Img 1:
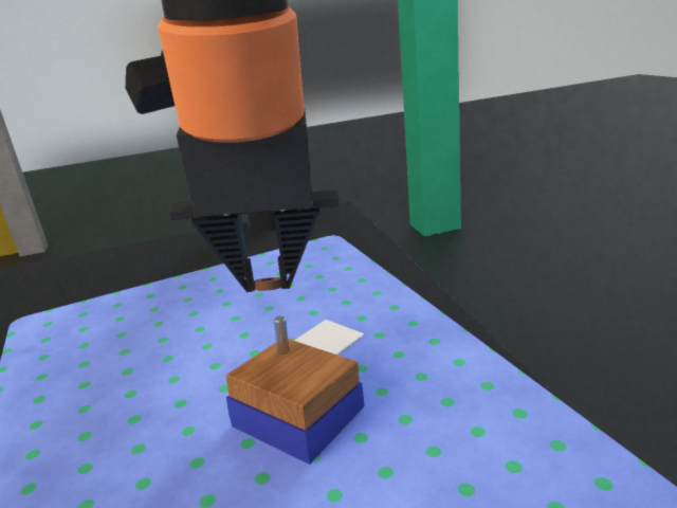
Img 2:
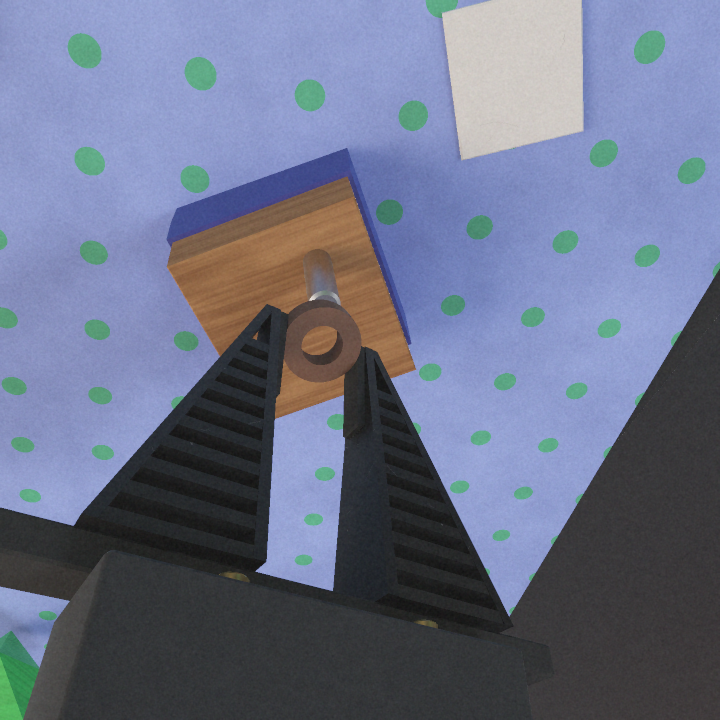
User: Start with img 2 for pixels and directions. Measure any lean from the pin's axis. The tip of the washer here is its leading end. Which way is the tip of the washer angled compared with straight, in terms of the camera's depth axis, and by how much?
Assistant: Away from the camera, 11.2°
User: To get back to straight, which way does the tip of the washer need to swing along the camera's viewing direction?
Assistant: Toward the camera
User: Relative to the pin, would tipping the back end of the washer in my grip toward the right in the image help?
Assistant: No
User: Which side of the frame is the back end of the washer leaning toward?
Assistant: Right
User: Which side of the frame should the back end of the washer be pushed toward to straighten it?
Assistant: Left
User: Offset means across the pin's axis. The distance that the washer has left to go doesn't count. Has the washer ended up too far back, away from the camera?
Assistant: No
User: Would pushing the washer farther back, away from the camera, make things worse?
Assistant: No
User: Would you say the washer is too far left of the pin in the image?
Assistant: Yes
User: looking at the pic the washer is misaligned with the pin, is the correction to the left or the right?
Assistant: to the right
